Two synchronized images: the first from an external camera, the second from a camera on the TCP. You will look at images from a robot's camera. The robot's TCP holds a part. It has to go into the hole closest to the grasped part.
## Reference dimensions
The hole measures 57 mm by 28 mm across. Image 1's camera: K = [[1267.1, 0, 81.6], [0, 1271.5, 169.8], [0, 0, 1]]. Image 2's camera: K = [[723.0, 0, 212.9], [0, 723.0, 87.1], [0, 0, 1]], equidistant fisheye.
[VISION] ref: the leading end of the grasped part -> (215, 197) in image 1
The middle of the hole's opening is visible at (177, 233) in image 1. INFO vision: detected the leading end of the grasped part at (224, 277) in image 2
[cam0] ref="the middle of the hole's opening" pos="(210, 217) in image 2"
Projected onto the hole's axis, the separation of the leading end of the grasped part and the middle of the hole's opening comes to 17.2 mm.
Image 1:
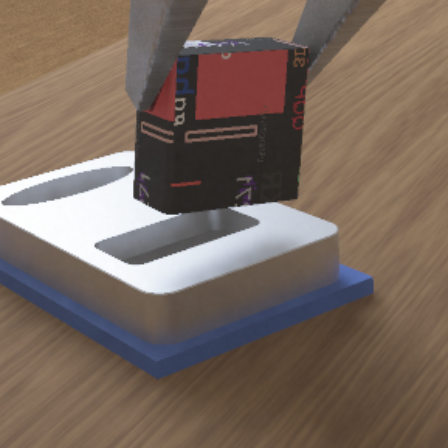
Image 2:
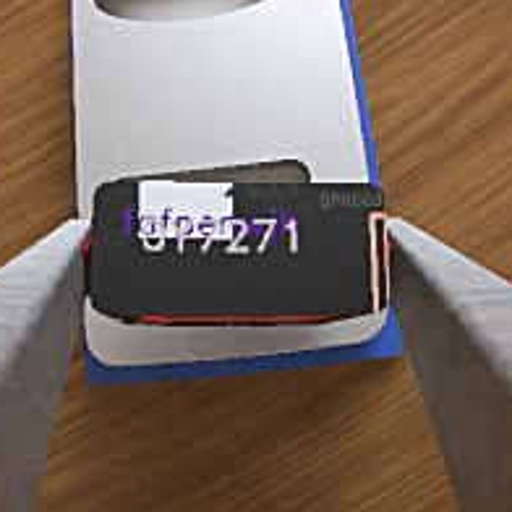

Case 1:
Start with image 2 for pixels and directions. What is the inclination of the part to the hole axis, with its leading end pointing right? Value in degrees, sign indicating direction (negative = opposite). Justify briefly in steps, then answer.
Leading end at (224, 277)
50 mm back along its center line: (241, 250)
If it were straight, that would be at (203, 253)
The difference has a component of 37.4 px right
At about 5.6 px/mm, that's 37.4 / 5.6 = 6.7 mm
Its rear end leans asin(6.7 / 50) = 8° that way, so its leading end points left
Final answer: -8
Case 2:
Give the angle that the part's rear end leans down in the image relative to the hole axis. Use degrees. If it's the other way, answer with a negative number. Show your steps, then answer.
Leading end at (224, 277)
50 mm back along its center line: (241, 250)
If it were straight, that would be at (203, 253)
The difference has a component of 2.9 px up in the image
At about 5.53 px/mm, that's 2.9 / 5.53 = 0.5 mm
Its rear end leans asin(0.5 / 50) = 1° that way, so its leading end points down in the image
Final answer: -1
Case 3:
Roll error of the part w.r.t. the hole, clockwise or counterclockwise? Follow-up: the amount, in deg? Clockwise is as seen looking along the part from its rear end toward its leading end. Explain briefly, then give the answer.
Across its leading end, its midline runs from (116, 276) to (331, 276)
Matched to the hole, that would run from (116, 285) to (330, 266)
So it's rolled about 5° clockwise
Final answer: clockwise, 5°
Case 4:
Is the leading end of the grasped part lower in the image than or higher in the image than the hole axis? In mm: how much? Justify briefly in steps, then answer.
Leading end at (224, 277), hole at (210, 217)
Gap along the axis ≈ 17.2 mm
Pushed straight in, it lands at (229, 283)
Its miss has a component of 65.9 px down in the image
Scale that way ≈ 3.63 px/mm
Offset = 65.9 / 3.63 = 18.2 mm
Final answer: lower, 18.2 mm
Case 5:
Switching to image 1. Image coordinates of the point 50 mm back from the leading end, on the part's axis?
(224, 49)
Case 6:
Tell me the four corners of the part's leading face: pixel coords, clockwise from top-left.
(129, 196), (260, 181), (301, 198), (167, 215)
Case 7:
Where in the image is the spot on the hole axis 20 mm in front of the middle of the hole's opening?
(174, 179)
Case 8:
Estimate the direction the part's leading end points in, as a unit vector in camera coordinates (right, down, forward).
[-0.03, 0.97, 0.25]
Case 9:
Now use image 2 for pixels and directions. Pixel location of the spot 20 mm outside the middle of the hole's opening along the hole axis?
(203, 203)
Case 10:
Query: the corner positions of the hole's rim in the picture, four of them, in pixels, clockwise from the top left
(106, 179), (307, 156), (320, 256), (112, 277)
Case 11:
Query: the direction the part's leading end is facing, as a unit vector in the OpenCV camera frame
[-0.04, 0.35, 0.93]
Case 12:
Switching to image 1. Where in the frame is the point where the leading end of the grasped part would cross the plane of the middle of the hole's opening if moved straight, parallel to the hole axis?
(218, 245)
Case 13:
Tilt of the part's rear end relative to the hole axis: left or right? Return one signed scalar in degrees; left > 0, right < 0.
-6
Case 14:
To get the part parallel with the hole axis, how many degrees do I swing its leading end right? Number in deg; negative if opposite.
6
